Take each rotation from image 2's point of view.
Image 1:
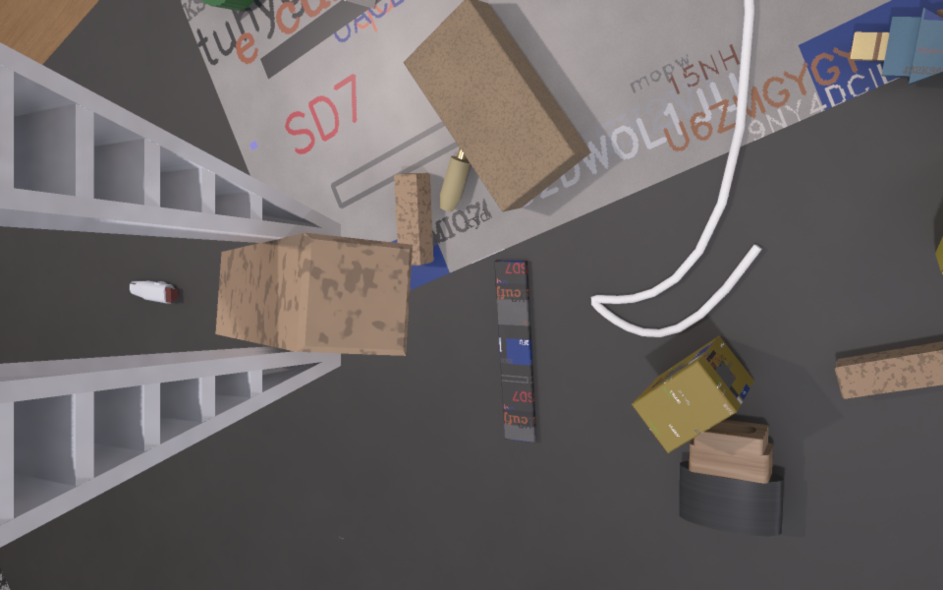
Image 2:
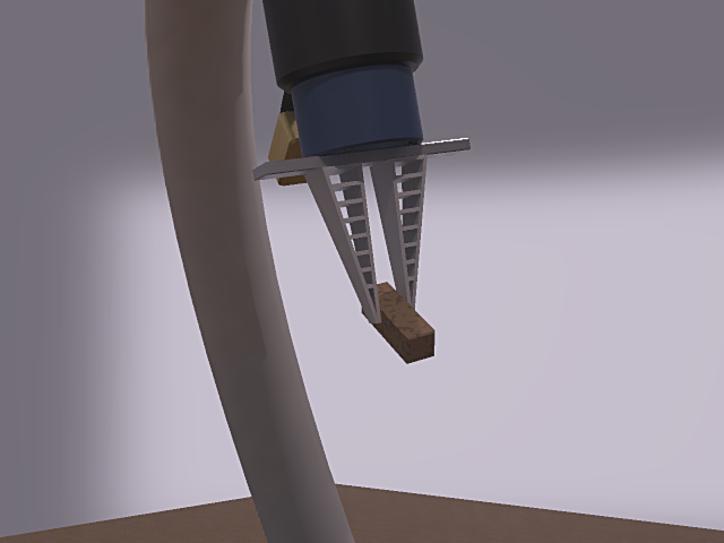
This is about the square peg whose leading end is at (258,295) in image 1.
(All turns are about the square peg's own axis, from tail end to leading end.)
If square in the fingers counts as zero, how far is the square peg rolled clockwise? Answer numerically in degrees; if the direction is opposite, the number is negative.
-4.0
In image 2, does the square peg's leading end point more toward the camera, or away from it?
toward
